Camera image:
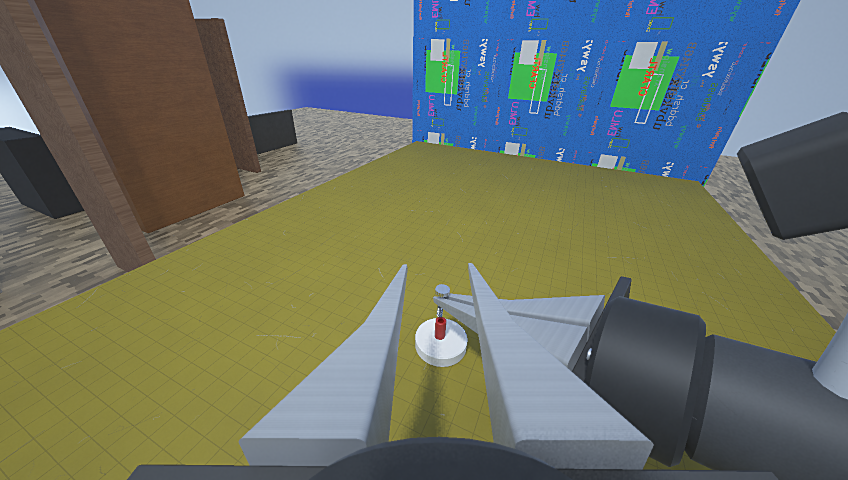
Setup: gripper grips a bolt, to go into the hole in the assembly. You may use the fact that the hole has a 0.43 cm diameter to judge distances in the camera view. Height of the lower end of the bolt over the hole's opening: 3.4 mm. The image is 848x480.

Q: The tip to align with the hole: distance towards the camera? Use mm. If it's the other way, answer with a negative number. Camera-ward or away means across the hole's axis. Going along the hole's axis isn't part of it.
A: 1.2
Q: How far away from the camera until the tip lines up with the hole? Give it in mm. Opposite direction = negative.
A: -1.2
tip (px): (439,315)
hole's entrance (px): (441,320)
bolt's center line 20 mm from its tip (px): (442,292)
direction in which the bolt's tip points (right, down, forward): [-0.06, 0.86, 0.50]
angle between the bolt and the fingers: 76 degrees
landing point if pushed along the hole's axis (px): (439,318)
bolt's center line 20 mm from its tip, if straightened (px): (441,292)
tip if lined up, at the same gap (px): (441,316)
